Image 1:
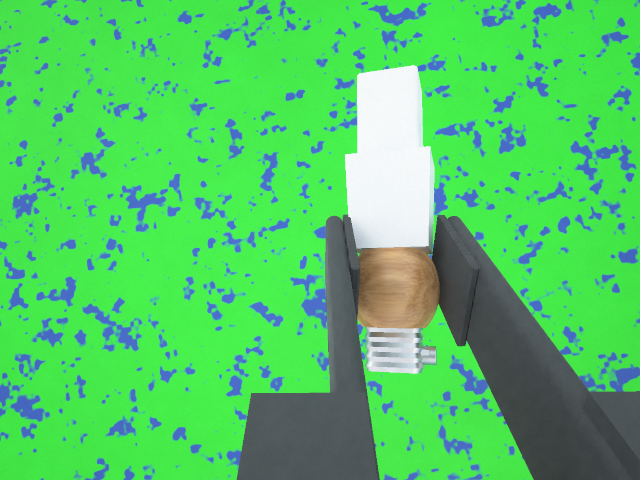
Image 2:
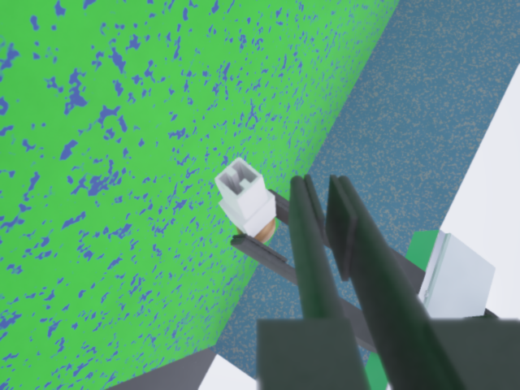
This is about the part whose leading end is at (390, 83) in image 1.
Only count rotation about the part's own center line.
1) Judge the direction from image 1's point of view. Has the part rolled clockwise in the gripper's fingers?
No
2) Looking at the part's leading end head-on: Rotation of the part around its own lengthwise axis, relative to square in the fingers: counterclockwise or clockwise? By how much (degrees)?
18 deg clockwise
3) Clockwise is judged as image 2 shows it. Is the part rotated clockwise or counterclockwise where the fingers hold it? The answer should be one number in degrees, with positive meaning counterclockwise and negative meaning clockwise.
-18
